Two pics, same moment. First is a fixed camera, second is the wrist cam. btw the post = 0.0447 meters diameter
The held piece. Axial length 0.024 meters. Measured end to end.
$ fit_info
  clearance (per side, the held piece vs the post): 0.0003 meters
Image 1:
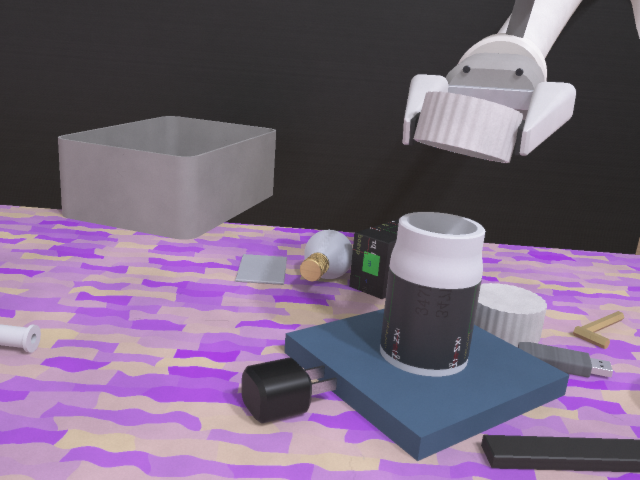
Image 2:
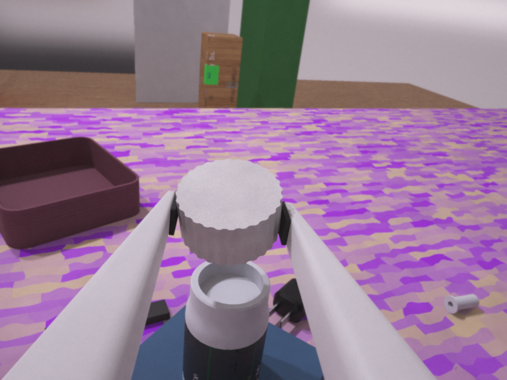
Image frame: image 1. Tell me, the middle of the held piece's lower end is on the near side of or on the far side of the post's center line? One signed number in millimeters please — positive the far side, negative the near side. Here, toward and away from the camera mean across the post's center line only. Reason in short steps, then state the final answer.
Image 1: bottom at (460, 151), post at (441, 223)
Image 2: bottom at (230, 226), post at (231, 280)
Let g be the gap along the axis, d the offset away from image 1's camera, and s the offset to the right in image 1
s ≈ 4.1 mm
In image 1 it looks 37.7 mm out along the axis: 0.96 g + 0.27 d = 37.7
In image 2 it looks 26.4 mm out along the axis: 0.76 g - 0.64 d - 0.13 s = 26.4
Solving: g = 38.3 mm, d = 3.4 mm
Final answer: 3.4
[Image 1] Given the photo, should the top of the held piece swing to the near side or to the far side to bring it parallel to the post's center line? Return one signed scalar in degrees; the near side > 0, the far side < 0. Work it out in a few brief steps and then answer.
If it were straight, the held piece would be seen about 81° from end-on
It's seen about 94° from end-on
Its top leans 94 - 81 = 13° to the far side, so its bottom points to the near side
Final answer: 13
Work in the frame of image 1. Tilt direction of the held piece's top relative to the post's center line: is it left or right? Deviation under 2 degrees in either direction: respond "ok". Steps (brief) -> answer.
Bottom at (460, 151)
20 mm back along its center line: (471, 112)
If it were straight, that would be at (466, 111)
The difference has a component of 5.2 px right
At about 2.05 px/mm, that's 5.2 / 2.05 = 2.5 mm
Its top leans asin(2.5 / 20) = 7° that way, so its bottom points left
Final answer: right
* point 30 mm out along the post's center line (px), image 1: (450, 167)
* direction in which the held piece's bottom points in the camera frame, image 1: [-0.25, 0.96, 0.13]
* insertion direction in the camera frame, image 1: [-0.08, 0.95, 0.32]
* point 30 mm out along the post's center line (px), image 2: (236, 236)
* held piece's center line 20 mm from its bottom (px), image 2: (229, 196)
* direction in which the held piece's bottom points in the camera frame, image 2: [-0.02, 0.75, 0.66]
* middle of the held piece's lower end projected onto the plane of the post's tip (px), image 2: (224, 284)
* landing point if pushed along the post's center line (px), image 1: (450, 223)
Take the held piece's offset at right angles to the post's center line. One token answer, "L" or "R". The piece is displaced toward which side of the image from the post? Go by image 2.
L
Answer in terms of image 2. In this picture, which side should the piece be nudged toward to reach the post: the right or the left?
It should be nudged toward the right.
